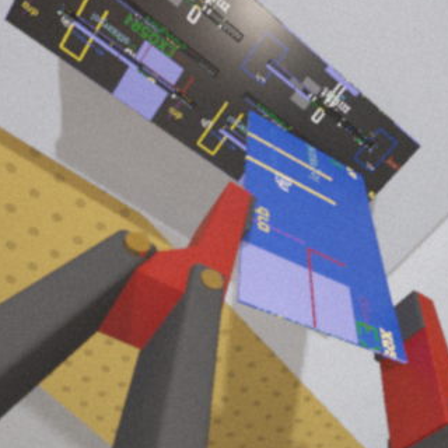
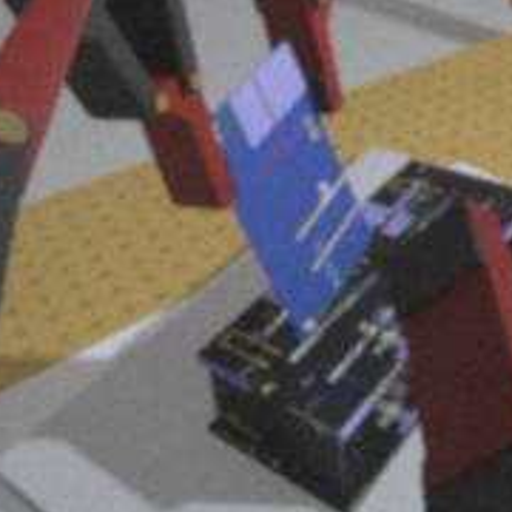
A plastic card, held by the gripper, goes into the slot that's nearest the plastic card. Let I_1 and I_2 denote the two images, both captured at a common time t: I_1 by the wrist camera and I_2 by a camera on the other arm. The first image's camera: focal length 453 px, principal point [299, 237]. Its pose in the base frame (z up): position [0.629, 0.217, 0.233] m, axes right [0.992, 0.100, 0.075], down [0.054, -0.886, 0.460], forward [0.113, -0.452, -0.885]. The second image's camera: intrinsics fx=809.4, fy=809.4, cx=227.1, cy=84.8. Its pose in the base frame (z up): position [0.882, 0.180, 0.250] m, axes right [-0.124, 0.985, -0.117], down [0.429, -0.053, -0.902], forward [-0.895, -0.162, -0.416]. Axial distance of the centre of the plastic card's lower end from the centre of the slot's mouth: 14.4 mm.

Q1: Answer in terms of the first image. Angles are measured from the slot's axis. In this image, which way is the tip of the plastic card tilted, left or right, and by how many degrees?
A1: Right, 6 degrees

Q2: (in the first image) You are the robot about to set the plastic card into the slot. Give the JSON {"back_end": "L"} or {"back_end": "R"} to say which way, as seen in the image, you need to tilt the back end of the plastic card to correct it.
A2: {"back_end": "R"}

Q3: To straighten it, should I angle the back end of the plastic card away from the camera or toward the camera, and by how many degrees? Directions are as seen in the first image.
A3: Toward the camera, 16 degrees

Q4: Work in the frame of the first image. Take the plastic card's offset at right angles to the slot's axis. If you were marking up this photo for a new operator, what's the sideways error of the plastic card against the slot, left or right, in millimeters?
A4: Right, 3 mm

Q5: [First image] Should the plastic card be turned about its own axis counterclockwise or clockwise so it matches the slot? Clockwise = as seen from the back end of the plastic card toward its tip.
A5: Clockwise
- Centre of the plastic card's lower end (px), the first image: [309, 145]
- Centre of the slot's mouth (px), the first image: [299, 138]
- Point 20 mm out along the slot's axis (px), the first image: [303, 152]
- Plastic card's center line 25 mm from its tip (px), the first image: [313, 186]
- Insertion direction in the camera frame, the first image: [-0.08, -0.46, 0.88]
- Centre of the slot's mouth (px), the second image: [339, 314]
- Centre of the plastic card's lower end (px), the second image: [339, 287]
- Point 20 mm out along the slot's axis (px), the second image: [335, 270]
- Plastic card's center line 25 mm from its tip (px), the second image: [313, 233]
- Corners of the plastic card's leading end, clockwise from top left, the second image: [369, 240], [371, 240], [306, 341], [304, 341]
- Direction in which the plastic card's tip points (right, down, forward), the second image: [0.41, 0.84, 0.35]
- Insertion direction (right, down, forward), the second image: [0.12, 0.90, 0.42]
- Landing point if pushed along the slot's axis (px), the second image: [342, 319]
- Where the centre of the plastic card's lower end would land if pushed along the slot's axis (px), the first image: [305, 136]
